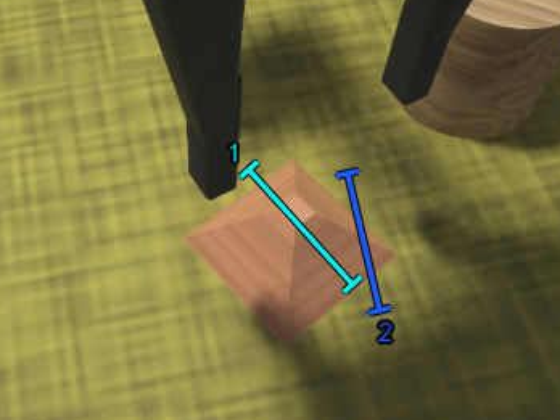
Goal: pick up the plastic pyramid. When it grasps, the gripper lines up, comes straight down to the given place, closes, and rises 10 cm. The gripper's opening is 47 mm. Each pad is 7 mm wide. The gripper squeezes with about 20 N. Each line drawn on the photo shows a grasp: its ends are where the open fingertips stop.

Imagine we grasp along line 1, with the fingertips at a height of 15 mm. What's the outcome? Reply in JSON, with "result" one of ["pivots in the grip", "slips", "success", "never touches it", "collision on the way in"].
{"result": "slips"}
